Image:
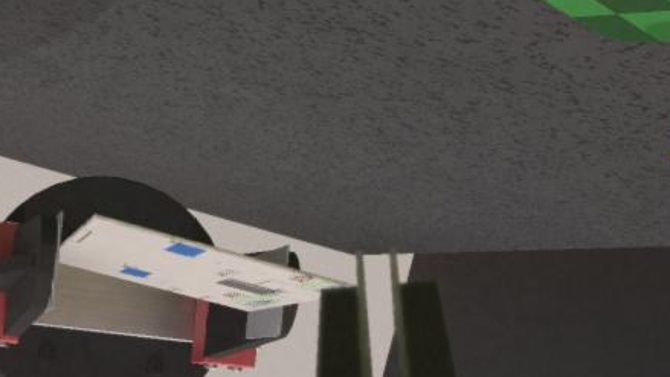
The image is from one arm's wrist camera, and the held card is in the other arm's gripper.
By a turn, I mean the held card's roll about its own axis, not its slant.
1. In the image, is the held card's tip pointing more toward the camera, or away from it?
toward
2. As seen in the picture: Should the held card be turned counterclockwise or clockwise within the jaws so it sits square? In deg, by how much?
counterclockwise, 7.2°
